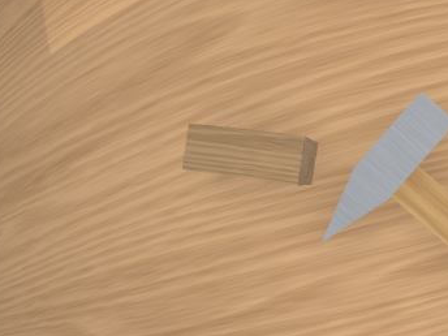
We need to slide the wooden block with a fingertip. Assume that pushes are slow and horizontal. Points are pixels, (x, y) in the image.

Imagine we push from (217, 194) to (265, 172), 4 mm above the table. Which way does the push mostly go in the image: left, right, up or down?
right

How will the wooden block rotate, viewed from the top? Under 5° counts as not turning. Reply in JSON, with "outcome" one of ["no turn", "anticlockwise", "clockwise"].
{"outcome": "anticlockwise"}
